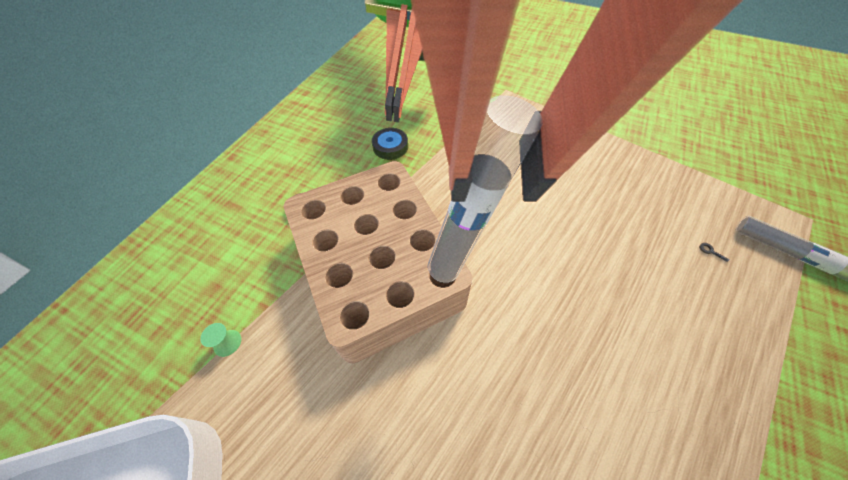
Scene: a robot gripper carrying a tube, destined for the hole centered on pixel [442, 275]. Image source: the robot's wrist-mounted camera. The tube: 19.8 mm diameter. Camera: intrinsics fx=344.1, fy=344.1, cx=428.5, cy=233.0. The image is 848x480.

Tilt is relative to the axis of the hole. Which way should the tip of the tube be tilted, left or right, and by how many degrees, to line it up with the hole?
Right, 11 degrees
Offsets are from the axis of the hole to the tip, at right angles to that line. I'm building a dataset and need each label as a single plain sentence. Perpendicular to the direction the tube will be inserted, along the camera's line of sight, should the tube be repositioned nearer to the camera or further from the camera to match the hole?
It should be repositioned further from the camera.
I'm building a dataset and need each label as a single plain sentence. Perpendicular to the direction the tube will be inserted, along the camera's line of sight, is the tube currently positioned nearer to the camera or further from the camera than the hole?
It is positioned nearer to the camera.
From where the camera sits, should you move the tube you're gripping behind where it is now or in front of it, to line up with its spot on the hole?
Behind
